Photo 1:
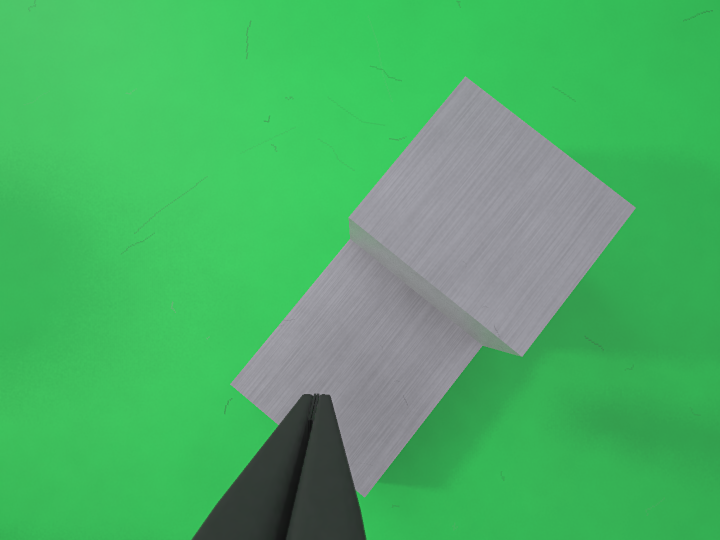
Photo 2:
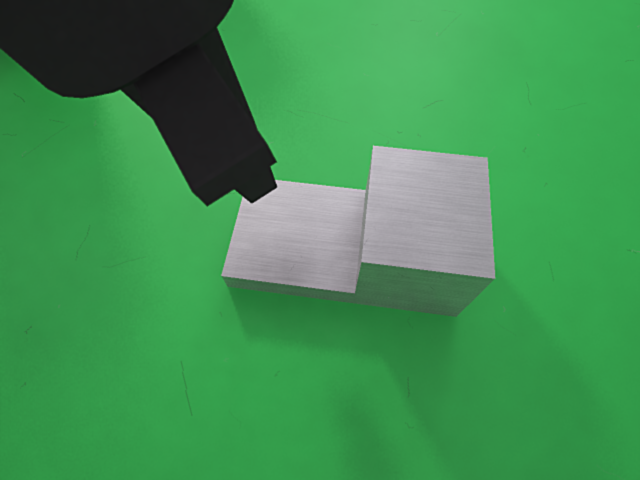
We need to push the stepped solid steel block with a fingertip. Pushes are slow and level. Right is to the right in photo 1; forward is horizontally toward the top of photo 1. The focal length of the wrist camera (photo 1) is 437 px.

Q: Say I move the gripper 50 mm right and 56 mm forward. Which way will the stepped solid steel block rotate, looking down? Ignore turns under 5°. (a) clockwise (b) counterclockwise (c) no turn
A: c
